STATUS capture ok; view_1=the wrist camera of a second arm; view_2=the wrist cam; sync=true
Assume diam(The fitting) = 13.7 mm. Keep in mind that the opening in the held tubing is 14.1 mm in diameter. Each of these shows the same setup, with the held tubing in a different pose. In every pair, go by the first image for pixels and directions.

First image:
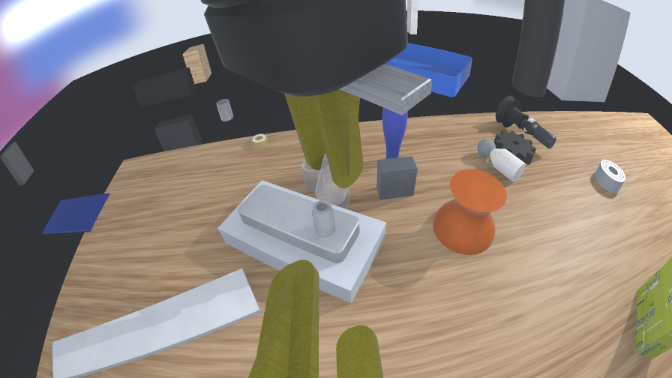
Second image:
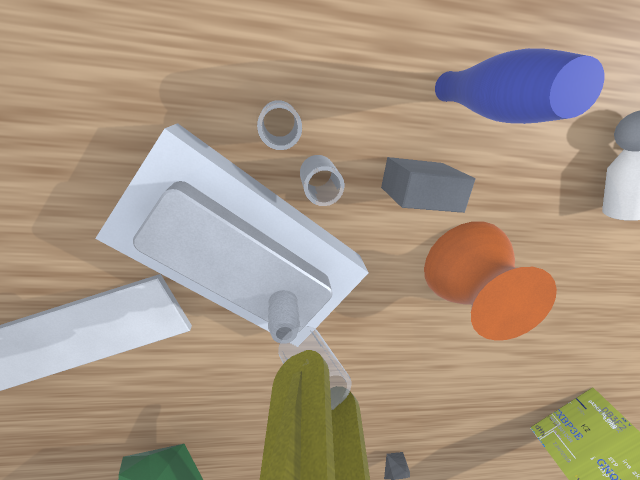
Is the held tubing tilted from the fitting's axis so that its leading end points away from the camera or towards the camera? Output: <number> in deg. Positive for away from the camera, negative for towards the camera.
-4

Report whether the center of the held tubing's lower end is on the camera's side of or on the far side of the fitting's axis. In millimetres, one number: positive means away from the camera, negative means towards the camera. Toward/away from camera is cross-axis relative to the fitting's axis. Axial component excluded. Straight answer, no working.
1

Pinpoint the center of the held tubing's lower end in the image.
(329, 195)

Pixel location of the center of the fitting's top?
(321, 206)

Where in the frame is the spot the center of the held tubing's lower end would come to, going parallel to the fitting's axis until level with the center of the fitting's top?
(330, 204)

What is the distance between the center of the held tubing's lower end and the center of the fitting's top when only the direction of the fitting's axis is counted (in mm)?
8

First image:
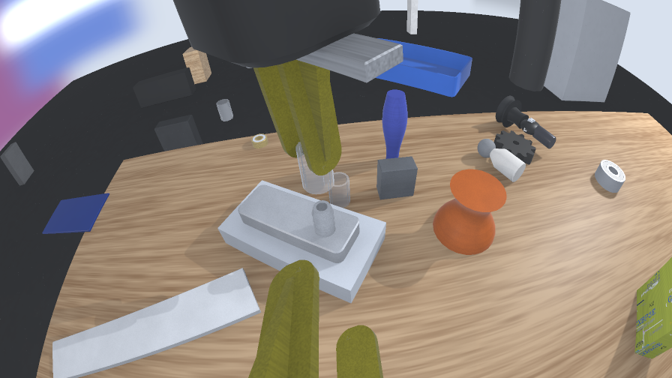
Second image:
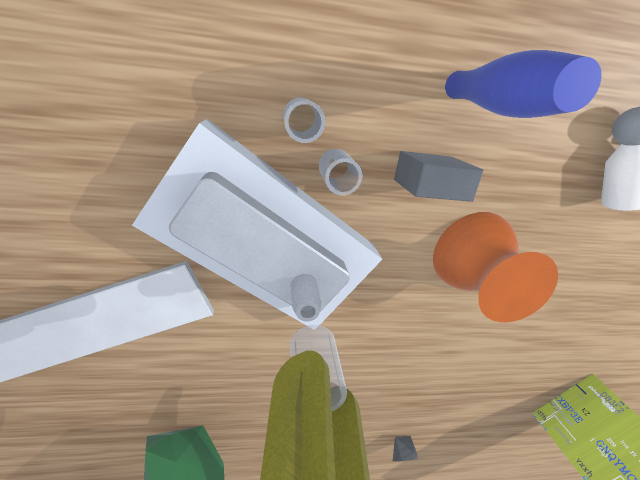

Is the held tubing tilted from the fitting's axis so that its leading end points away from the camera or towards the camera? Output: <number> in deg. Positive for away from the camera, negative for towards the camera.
0

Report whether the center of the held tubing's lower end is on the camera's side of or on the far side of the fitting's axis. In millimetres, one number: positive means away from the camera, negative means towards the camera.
0

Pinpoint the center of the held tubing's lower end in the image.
(318, 183)

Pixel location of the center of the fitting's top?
(321, 206)

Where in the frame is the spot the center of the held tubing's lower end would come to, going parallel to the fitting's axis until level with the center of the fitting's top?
(321, 206)

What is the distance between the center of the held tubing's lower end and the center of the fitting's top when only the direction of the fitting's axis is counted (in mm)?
19

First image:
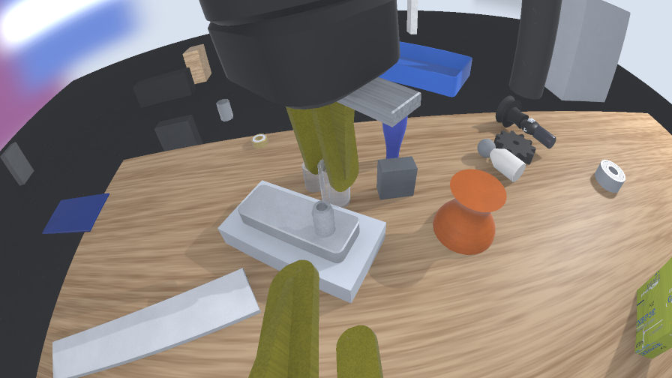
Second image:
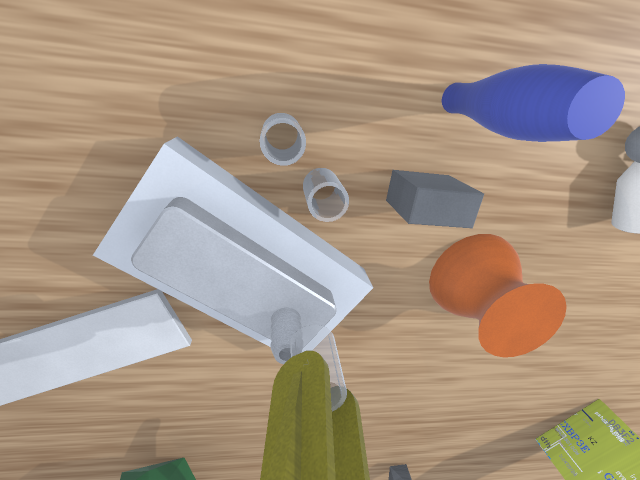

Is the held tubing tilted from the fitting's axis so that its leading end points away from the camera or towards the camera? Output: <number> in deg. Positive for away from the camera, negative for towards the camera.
0

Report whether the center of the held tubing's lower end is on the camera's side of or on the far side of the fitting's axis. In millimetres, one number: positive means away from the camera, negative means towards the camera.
7

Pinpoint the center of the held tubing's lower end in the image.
(336, 197)

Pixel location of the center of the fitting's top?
(321, 206)

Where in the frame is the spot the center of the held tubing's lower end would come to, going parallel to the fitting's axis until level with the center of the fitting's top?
(336, 197)

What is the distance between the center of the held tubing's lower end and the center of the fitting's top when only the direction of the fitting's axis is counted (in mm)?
0

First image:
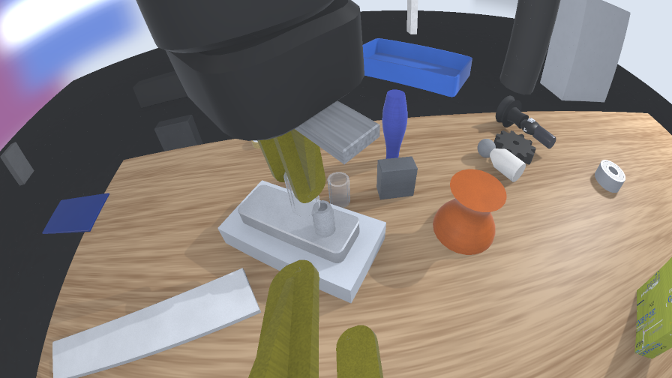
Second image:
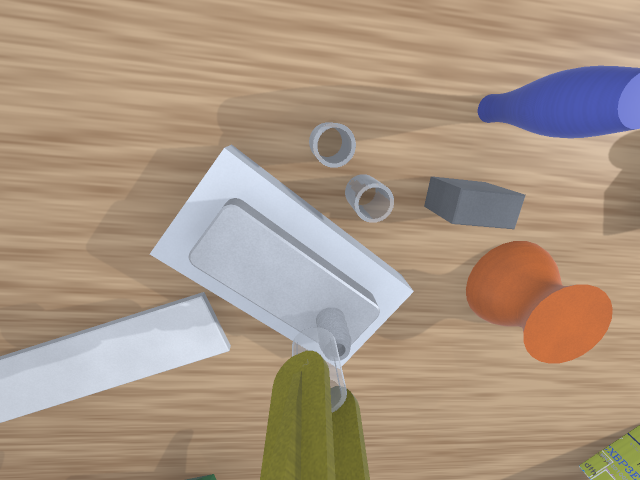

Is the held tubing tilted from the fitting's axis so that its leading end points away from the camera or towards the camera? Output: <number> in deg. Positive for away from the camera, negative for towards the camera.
0

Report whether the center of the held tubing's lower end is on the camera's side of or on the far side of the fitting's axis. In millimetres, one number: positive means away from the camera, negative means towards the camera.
3

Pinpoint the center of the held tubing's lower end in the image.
(305, 205)

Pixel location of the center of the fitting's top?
(321, 206)

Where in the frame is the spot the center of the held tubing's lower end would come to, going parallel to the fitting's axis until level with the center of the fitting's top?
(305, 206)

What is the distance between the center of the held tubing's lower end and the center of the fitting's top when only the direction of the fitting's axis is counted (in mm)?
0

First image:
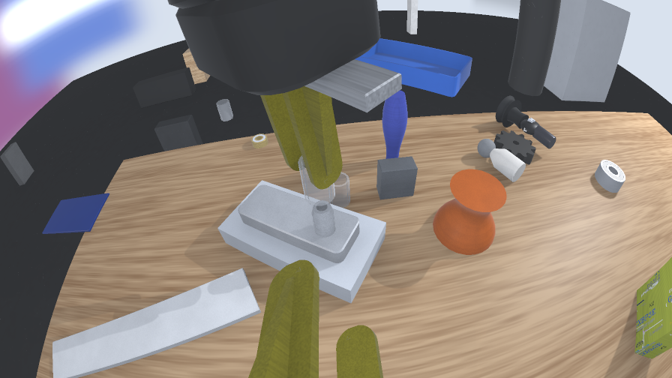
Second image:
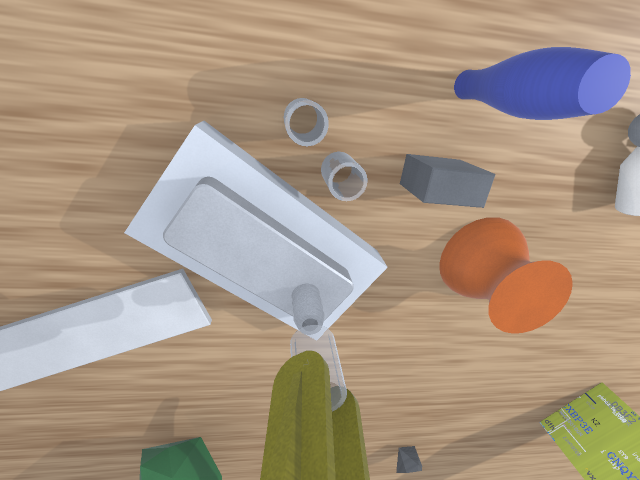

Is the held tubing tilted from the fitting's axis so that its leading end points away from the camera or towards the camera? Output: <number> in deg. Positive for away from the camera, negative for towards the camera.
0

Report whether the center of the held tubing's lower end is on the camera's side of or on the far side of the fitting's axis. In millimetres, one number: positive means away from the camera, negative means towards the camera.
0

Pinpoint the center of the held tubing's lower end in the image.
(319, 195)

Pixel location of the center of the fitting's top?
(321, 206)

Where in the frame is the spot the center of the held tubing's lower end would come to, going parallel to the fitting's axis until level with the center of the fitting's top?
(321, 206)

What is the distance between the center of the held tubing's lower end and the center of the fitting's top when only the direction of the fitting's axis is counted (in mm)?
10

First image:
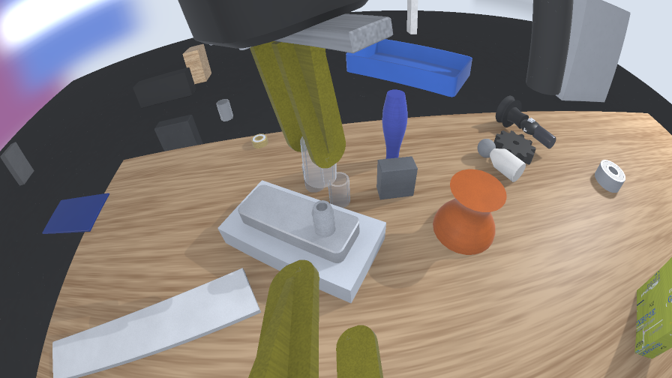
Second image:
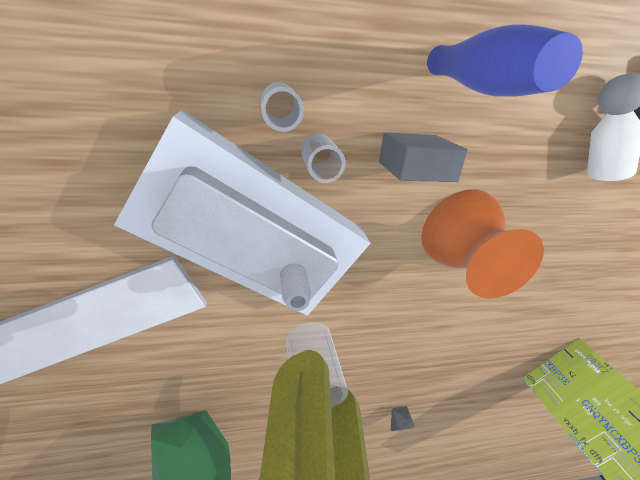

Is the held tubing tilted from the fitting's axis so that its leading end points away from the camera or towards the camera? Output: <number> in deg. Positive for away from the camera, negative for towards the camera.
4

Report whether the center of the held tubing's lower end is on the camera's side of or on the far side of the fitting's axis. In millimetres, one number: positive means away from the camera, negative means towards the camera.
1

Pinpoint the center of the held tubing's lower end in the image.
(320, 176)

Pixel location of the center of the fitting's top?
(321, 206)

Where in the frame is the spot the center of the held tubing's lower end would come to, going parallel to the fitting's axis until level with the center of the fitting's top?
(324, 205)

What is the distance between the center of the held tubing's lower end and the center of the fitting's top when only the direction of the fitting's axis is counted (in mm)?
23
